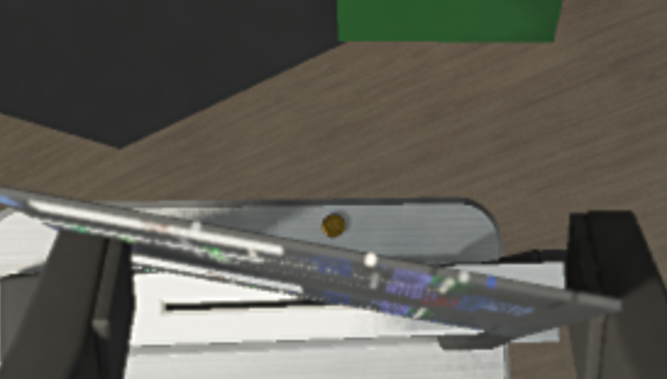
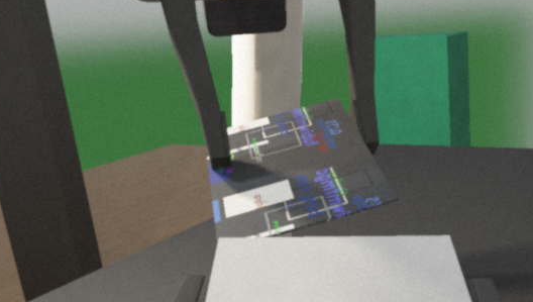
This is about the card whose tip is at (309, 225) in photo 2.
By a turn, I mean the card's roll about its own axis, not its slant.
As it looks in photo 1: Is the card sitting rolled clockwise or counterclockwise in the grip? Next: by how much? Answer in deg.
clockwise, 11°
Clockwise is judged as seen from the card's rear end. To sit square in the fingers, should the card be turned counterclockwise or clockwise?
counterclockwise
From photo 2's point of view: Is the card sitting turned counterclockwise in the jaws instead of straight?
yes
